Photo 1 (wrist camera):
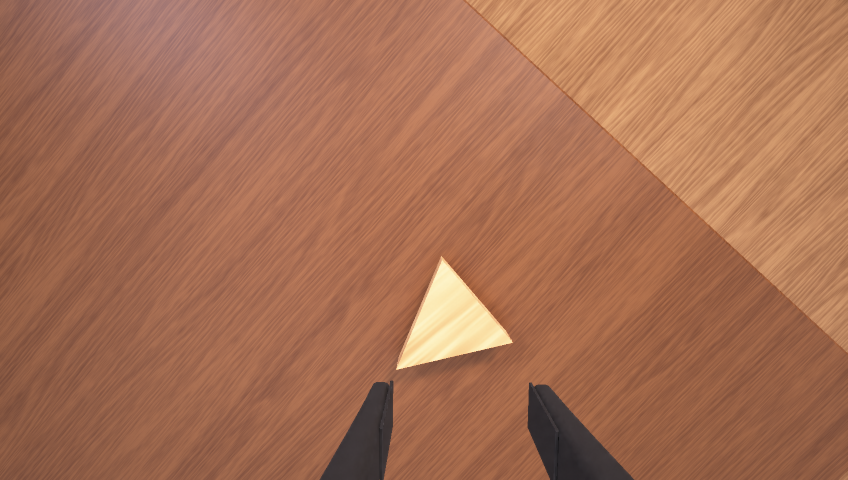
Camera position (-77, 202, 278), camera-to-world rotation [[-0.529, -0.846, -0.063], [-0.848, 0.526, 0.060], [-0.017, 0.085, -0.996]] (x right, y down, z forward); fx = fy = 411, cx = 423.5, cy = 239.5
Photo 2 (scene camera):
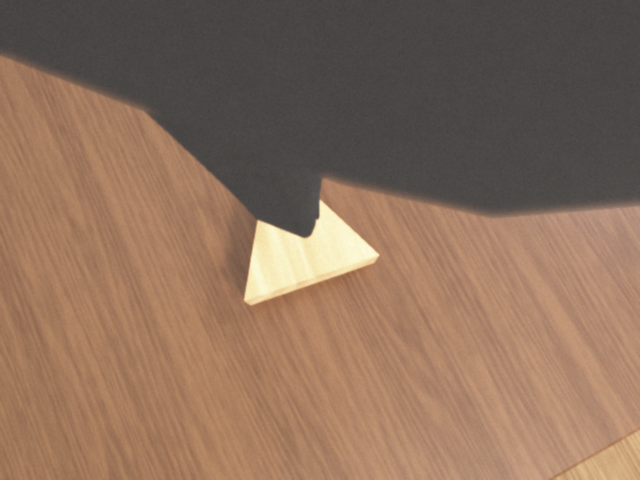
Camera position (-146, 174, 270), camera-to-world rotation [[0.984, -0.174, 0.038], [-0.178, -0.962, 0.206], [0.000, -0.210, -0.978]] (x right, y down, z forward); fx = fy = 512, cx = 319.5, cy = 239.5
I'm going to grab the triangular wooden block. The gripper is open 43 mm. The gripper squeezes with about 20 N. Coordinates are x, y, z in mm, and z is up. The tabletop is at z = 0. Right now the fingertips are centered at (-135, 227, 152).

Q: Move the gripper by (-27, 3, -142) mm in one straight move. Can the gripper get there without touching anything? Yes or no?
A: No

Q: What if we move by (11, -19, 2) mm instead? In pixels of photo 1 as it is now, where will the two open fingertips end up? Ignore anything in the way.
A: (424, 345) and (563, 347)

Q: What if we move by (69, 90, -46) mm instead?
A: (143, 326) and (241, 327)

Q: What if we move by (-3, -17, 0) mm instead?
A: (442, 384) and (578, 387)
